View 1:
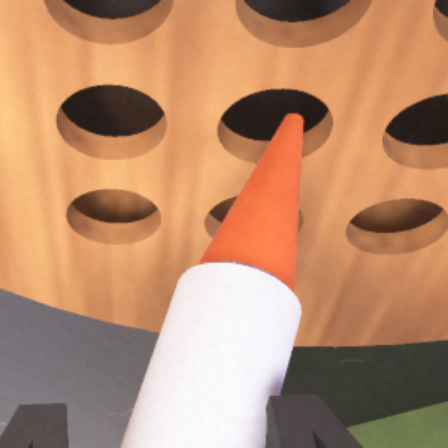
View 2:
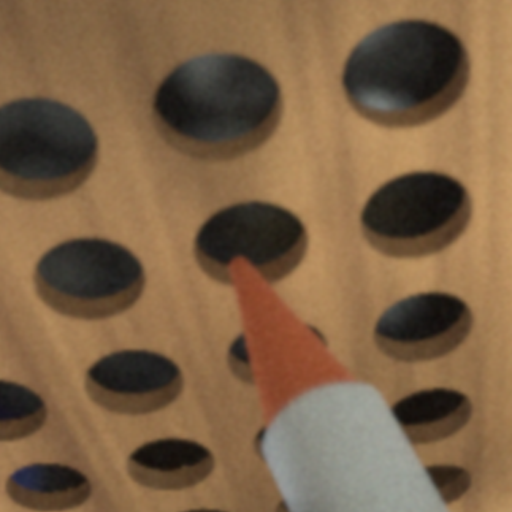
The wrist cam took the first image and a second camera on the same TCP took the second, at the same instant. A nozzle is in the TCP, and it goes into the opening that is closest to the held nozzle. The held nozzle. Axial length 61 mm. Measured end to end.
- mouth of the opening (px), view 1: [274, 128]
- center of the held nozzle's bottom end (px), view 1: [294, 120]
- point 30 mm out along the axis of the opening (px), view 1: [280, 365]
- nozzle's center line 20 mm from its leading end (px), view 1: [250, 262]
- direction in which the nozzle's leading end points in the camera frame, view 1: [0.33, -0.84, 0.43]
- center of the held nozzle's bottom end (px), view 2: [238, 264]
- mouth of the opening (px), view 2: [251, 246]
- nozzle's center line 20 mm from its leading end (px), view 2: [305, 391]
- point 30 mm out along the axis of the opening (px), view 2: [280, 467]
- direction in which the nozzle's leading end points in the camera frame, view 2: [-0.39, -0.76, 0.52]
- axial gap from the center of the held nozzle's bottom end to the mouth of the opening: 0 mm
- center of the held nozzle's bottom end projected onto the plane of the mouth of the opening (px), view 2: [237, 262]
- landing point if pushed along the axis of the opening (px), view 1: [293, 117]
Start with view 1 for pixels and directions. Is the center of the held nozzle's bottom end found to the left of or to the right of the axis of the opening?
right
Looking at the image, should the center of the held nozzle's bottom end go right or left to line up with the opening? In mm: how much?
left, 2 mm
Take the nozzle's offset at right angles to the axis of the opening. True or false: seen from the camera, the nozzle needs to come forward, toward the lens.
False
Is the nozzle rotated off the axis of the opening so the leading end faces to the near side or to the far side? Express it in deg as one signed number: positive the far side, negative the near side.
5
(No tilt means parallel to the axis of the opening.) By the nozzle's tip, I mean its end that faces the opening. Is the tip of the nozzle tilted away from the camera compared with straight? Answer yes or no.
yes
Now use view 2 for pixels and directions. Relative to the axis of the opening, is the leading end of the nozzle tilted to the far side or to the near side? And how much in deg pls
near side, 1°
